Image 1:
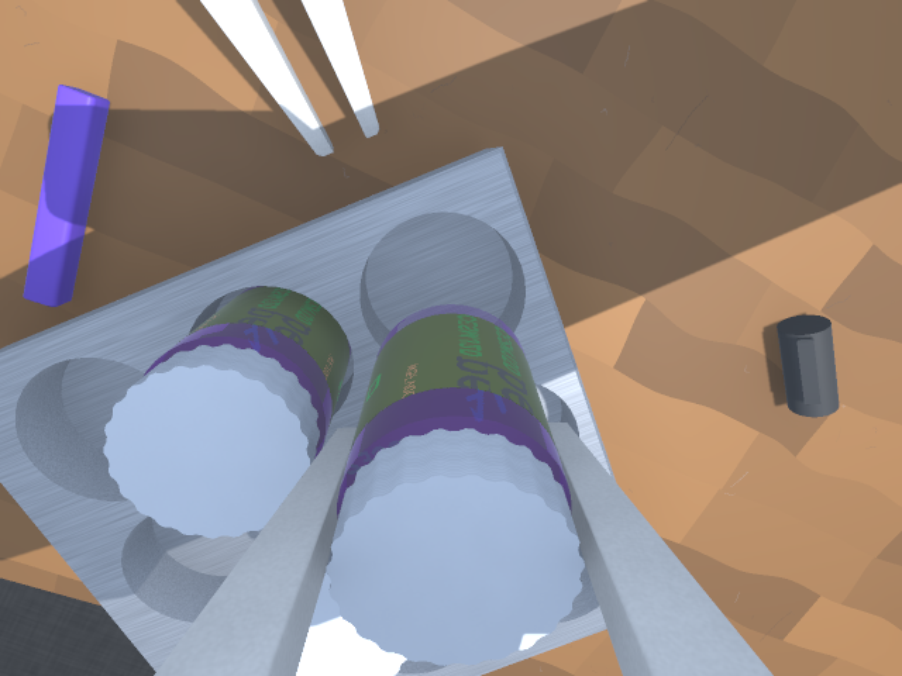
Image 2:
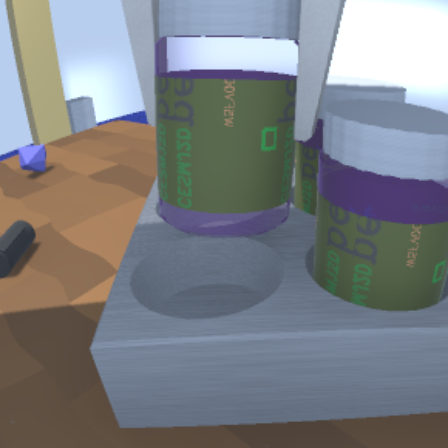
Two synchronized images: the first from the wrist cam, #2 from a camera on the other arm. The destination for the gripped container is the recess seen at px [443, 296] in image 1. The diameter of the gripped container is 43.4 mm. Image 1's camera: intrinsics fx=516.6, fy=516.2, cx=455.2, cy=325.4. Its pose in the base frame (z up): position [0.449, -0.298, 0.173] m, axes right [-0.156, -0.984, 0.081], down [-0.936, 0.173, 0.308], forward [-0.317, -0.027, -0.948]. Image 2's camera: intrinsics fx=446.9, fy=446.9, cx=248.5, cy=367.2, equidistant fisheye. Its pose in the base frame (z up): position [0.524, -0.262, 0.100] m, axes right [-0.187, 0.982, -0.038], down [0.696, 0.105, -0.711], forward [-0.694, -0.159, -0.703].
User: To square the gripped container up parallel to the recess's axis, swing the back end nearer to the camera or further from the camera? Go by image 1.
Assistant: nearer
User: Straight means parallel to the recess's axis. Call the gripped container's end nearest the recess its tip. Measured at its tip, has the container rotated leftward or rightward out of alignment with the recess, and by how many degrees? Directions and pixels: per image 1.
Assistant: Rightward, 4°
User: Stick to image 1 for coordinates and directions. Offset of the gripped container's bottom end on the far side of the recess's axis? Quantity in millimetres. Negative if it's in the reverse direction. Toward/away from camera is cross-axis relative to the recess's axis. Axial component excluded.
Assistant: 19.8
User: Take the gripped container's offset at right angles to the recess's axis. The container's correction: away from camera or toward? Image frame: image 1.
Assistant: Toward the camera.
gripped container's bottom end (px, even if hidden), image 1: x=451, y=372
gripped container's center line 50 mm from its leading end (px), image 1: x=454, y=489
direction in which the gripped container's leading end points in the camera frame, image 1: [-0.02, -0.38, 0.92]
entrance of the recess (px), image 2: x=206, y=270
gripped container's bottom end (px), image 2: x=224, y=213
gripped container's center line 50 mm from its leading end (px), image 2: x=228, y=65
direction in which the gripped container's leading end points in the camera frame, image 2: [-0.05, 0.75, 0.66]
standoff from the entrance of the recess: 10.6 mm
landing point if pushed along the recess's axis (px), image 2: x=226, y=241
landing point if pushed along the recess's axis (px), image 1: x=448, y=359
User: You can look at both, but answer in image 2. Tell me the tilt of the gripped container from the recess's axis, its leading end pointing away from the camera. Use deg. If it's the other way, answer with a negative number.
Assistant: -2
